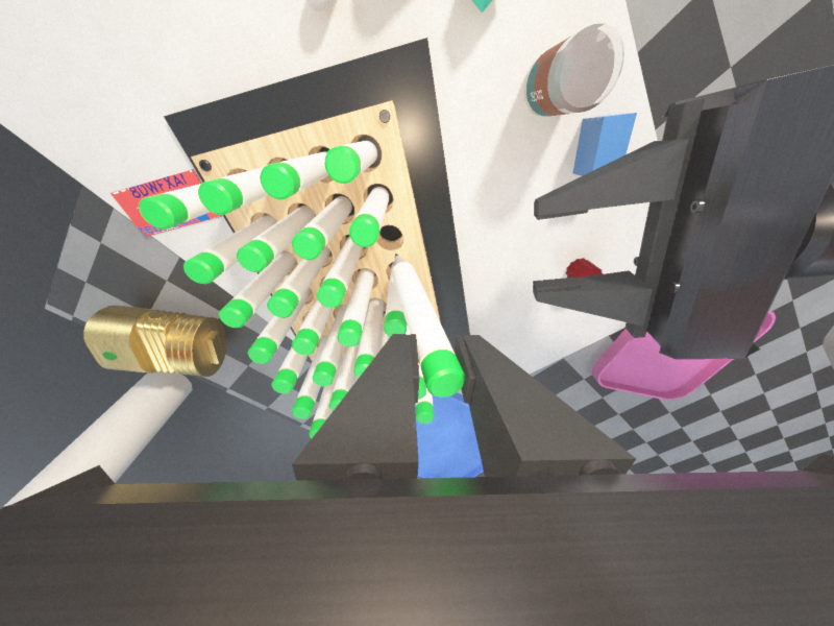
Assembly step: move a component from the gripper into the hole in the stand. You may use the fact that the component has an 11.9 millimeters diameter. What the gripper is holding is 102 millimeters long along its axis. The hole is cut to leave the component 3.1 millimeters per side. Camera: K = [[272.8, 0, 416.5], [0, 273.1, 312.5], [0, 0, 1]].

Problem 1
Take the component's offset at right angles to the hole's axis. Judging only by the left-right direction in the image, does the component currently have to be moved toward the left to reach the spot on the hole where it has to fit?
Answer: Yes
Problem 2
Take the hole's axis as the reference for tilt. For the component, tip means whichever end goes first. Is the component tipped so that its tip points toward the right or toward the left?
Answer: Its tip points toward the left.
